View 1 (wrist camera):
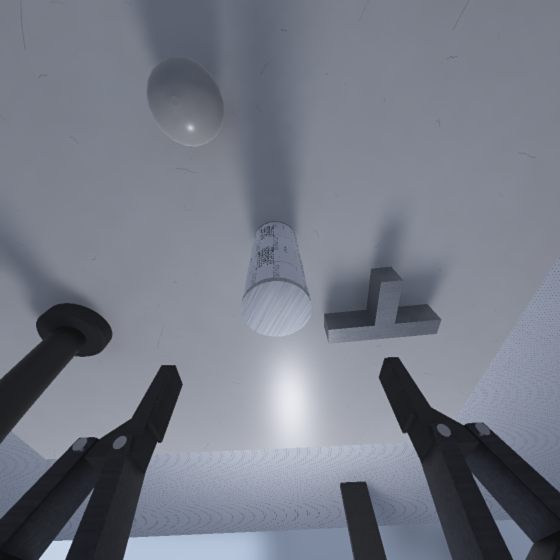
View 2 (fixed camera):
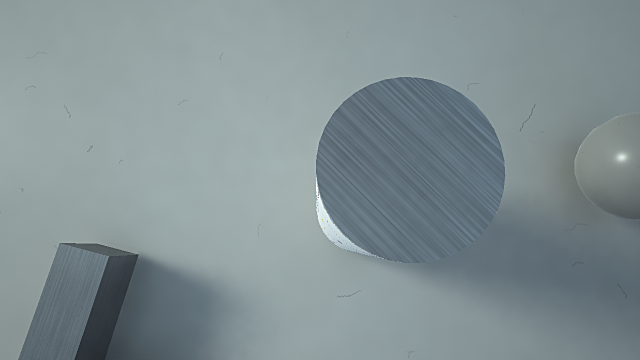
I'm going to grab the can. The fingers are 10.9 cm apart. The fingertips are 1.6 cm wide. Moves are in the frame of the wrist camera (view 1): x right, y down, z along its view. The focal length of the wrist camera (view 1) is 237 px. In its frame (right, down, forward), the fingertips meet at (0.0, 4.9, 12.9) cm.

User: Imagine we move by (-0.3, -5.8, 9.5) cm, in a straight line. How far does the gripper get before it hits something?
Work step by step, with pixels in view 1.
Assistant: Path of the gripper's tip: (280, 371) to (277, 270)
Height above the table: 19.0 cm to 7.9 cm
Nothing is in the way.
Answer: All the way
